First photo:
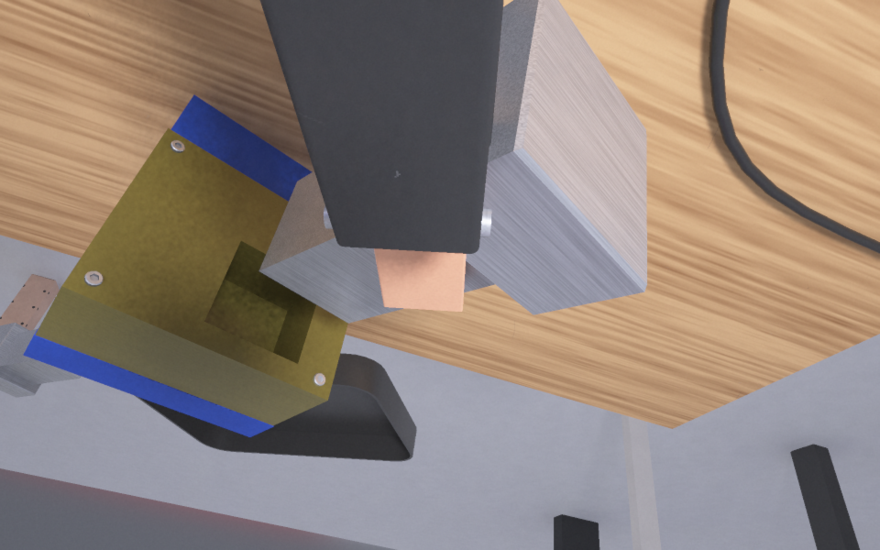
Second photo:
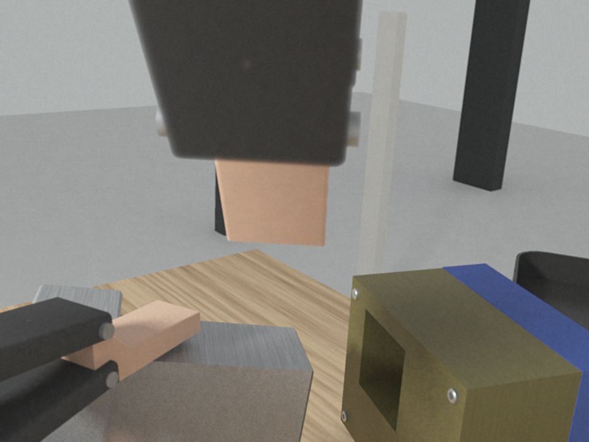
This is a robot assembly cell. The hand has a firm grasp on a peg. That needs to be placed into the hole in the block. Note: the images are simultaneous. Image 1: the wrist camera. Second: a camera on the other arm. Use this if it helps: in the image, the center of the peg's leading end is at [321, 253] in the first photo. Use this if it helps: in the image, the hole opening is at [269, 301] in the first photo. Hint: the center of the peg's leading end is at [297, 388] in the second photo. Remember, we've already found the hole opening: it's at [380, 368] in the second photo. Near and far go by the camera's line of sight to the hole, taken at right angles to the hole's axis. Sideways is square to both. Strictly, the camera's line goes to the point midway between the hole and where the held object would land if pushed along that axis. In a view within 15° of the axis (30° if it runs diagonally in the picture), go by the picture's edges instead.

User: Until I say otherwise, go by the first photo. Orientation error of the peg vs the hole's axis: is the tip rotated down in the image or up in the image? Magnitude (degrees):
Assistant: 10° up

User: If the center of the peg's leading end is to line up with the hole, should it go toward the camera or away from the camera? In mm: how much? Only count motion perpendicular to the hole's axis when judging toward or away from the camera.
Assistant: 4 mm toward

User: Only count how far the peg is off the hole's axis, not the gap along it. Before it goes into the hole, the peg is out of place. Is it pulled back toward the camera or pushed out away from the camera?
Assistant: Pushed out
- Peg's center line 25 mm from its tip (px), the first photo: [373, 231]
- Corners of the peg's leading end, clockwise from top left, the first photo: [297, 186], [370, 239], [345, 319], [261, 270]
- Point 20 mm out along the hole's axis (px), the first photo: [297, 279]
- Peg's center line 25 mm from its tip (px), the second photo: [228, 385]
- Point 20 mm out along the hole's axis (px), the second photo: [330, 375]
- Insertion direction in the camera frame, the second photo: [0.95, -0.05, 0.32]
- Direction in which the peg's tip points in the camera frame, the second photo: [0.97, 0.11, 0.23]
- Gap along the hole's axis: 33 mm
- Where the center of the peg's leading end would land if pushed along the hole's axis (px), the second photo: [379, 377]
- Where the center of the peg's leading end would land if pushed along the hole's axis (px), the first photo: [273, 292]
